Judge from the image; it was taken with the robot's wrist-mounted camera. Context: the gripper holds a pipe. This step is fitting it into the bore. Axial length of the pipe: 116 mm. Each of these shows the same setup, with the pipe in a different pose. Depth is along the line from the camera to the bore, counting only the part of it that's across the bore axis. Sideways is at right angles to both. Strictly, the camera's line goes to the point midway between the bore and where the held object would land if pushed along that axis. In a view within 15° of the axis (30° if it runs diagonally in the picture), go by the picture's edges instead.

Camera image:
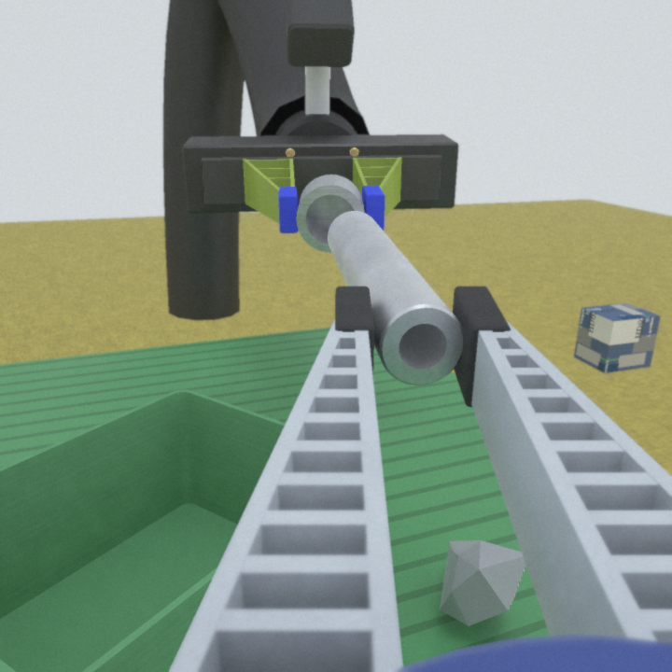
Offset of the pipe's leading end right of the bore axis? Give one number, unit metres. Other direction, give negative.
0.0092
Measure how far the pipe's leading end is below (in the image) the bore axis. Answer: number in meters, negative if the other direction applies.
0.0007
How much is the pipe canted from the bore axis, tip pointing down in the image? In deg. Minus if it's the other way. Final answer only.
3
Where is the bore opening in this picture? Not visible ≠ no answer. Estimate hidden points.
x=330, y=219
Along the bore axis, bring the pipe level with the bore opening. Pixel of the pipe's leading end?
x=352, y=221
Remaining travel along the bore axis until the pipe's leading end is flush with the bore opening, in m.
Unclear from nearly end-on: roughly 0.0020 to 0.0330 m. A look from the side would settle it.

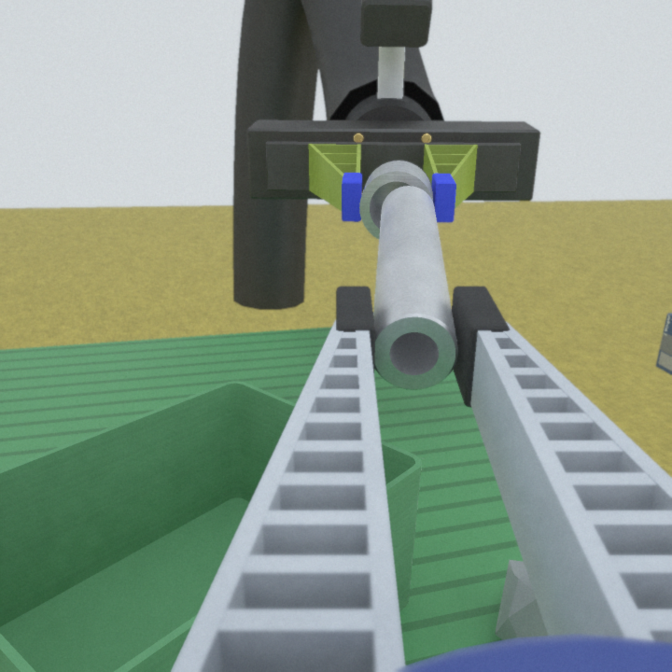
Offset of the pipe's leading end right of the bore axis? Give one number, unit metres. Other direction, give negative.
0.0047
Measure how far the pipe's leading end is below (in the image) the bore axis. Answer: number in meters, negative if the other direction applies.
-0.0002
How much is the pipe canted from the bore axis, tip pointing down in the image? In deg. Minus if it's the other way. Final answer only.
-2
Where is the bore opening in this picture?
x=396, y=208
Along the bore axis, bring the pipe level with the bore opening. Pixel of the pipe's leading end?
x=408, y=208
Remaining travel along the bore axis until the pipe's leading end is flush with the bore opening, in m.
Unclear from nearly end-on: roughly 0.0000 to 0.0140 m. A look from the side would settle it.

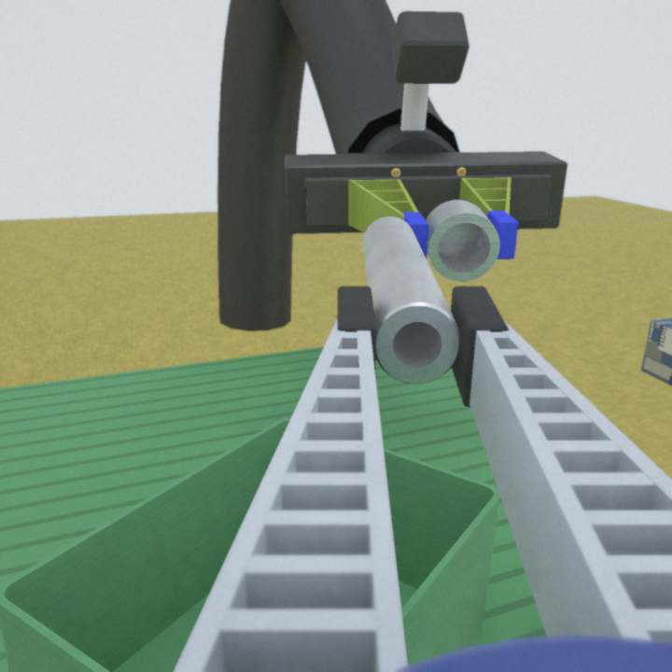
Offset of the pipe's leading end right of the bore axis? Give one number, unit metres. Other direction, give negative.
-0.0268
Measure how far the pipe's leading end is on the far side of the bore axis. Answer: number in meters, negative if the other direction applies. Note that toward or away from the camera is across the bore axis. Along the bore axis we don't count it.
-0.0174
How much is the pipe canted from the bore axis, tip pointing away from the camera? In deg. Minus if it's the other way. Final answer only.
5
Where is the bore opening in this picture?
x=464, y=248
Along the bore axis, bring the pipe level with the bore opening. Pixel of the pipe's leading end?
x=387, y=236
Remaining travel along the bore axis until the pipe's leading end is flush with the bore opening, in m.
0.0083 m

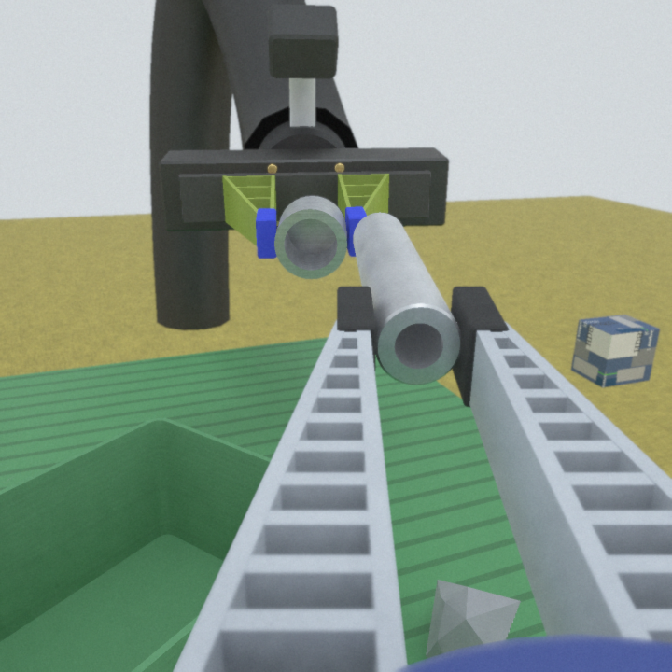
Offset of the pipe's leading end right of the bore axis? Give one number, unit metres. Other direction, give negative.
0.0273
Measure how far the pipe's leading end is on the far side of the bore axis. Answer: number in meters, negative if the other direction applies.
-0.0028
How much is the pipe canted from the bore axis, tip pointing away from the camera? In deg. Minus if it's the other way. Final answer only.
4
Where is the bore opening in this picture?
x=310, y=245
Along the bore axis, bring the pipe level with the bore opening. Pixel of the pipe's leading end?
x=378, y=236
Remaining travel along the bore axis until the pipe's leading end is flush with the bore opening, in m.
0.0036 m

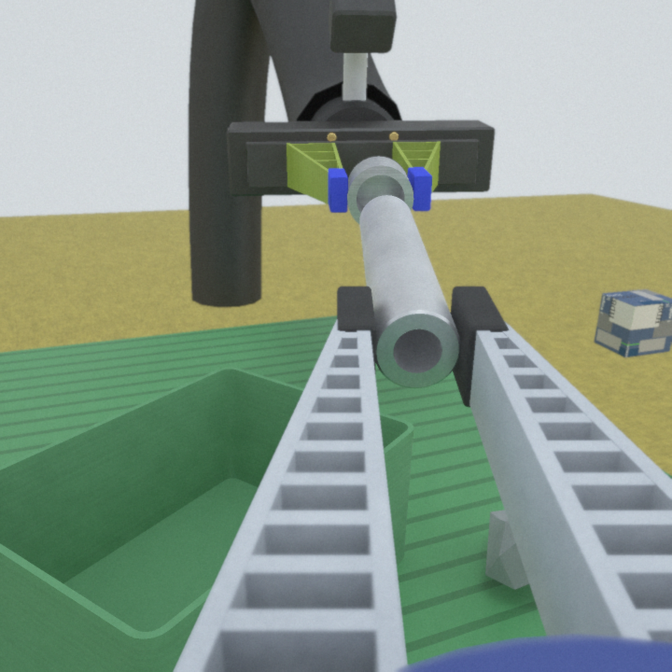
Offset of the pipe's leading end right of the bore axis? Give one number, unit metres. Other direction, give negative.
0.0000
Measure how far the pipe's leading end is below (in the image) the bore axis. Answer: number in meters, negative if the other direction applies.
0.0000
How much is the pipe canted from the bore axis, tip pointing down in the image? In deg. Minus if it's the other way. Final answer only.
0
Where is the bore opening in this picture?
x=380, y=199
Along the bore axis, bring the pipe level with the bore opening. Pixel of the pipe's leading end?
x=380, y=199
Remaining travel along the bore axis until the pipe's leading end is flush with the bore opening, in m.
Unclear from nearly end-on: roughly 0.0140 to 0.0460 m. A look from the side would settle it.

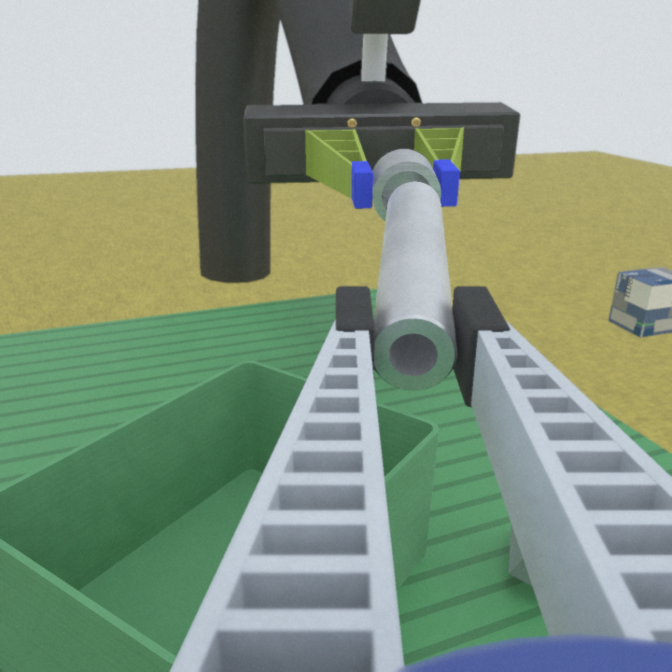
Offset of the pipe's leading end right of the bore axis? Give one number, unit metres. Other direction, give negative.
0.0013
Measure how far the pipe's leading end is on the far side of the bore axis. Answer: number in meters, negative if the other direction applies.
-0.0037
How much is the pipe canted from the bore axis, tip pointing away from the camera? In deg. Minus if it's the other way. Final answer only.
2
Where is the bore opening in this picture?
x=406, y=195
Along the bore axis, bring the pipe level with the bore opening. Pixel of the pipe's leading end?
x=407, y=186
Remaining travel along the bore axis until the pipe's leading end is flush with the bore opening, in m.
0.0295 m
